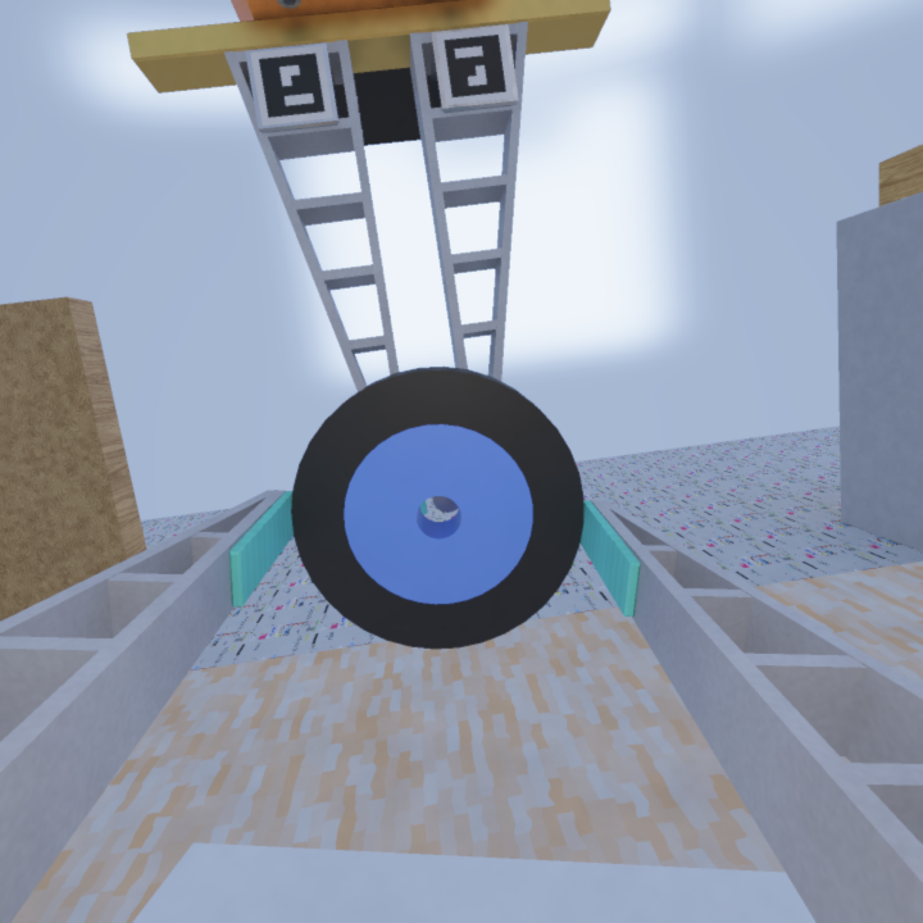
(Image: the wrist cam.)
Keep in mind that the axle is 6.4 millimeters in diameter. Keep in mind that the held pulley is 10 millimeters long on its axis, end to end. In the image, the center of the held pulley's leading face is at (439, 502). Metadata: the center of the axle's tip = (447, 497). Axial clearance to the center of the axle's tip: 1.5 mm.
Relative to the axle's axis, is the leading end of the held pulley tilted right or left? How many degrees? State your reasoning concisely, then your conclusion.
Leading end at (439, 502)
10 mm back along its center line: (438, 518)
If it were straight, that would be at (441, 518)
The difference has a component of 2.6 px left
At about 5.34 px/mm, that's 2.6 / 5.34 = 0.5 mm
Its rear end leans asin(0.5 / 10) = 3° that way, so its leading end points right
Final answer: 3° right

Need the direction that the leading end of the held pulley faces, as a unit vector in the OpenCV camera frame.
[-0.03, -0.23, 0.97]

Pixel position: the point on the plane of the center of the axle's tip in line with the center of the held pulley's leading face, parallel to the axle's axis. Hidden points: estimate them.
(439, 500)

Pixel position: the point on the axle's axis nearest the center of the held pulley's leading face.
(448, 499)

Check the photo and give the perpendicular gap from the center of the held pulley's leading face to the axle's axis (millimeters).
1.9
